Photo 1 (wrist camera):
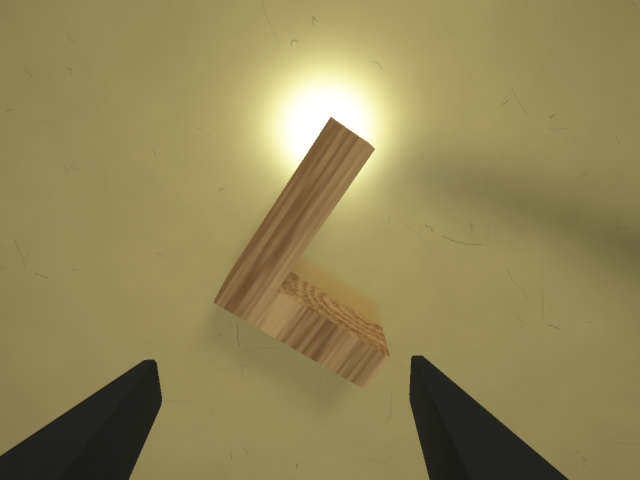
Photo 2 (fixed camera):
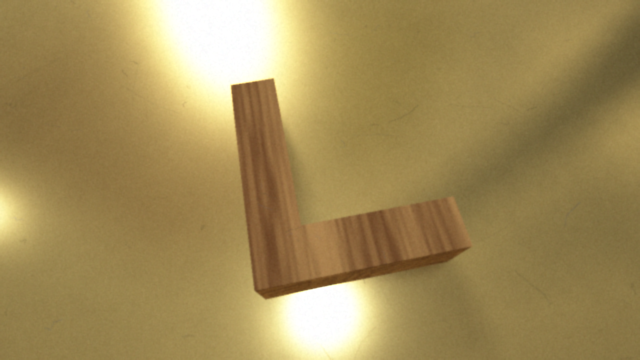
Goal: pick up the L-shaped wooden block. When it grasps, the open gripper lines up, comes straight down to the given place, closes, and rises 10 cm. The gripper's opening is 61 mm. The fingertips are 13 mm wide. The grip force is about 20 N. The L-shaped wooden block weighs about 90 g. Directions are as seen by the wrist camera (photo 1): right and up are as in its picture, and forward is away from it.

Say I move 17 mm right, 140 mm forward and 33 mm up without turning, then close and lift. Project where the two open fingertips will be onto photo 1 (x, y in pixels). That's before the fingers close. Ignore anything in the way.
(279, 242) and (388, 240)

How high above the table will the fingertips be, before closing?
7 mm

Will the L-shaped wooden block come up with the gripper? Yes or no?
No

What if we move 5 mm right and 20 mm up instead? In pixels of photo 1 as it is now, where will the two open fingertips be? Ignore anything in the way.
(180, 297) and (431, 293)

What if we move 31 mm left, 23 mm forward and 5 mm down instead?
(82, 372) and (288, 369)
